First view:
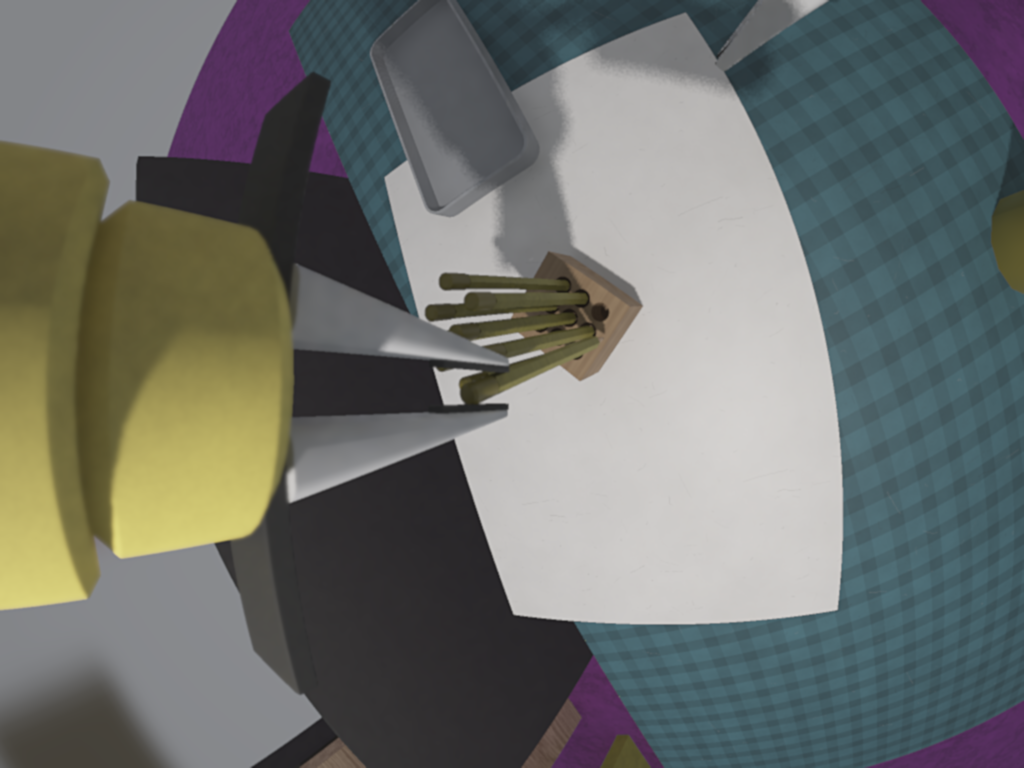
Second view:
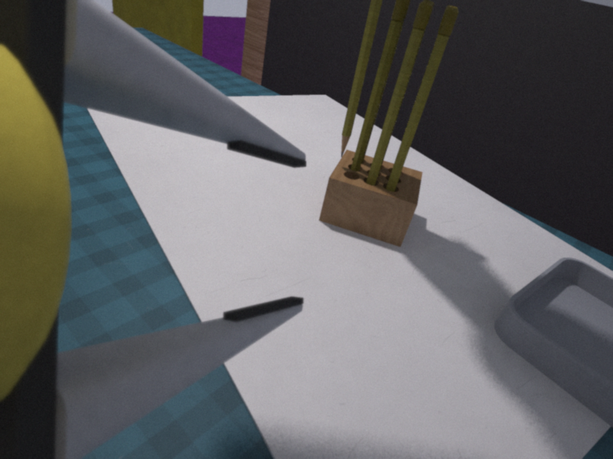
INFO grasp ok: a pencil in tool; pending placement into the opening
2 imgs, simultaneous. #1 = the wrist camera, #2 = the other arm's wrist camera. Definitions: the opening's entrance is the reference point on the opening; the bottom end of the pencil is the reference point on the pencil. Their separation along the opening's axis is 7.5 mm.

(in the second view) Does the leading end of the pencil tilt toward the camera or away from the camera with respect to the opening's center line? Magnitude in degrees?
Toward, 2°

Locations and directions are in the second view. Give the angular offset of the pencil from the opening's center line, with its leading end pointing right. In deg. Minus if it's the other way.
1

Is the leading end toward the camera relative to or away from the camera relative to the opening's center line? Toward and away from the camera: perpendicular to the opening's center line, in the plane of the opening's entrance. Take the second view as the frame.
Away

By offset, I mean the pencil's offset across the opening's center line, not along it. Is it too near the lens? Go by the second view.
No
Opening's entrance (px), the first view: (600, 312)
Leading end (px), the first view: (603, 338)
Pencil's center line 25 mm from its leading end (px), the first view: (590, 343)
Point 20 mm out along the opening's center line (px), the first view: (589, 313)
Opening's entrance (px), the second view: (351, 175)
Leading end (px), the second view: (341, 157)
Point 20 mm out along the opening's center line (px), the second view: (358, 151)
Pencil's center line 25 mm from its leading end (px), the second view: (348, 126)
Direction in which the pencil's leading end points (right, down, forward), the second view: [-0.16, 0.83, 0.54]
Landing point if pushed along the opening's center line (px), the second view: (339, 165)
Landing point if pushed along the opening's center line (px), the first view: (606, 337)

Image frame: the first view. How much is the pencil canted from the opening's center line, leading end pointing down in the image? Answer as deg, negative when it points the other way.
-2
